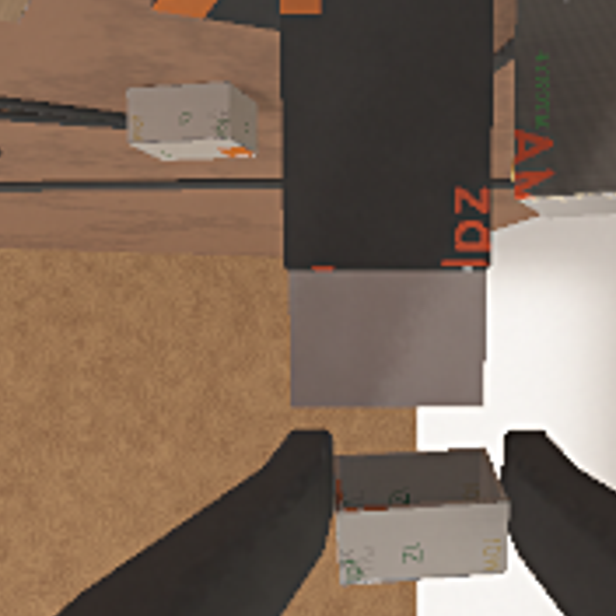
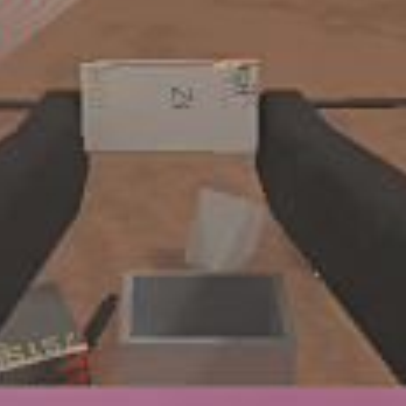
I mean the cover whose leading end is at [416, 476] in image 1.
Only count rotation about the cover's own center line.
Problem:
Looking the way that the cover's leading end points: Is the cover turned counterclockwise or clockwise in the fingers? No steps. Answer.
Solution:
clockwise
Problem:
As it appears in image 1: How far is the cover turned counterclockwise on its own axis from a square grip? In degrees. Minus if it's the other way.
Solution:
6.2
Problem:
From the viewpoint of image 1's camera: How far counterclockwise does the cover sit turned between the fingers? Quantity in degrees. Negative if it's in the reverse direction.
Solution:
6.2
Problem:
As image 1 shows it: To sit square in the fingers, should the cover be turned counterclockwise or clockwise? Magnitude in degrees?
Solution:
6.2° clockwise
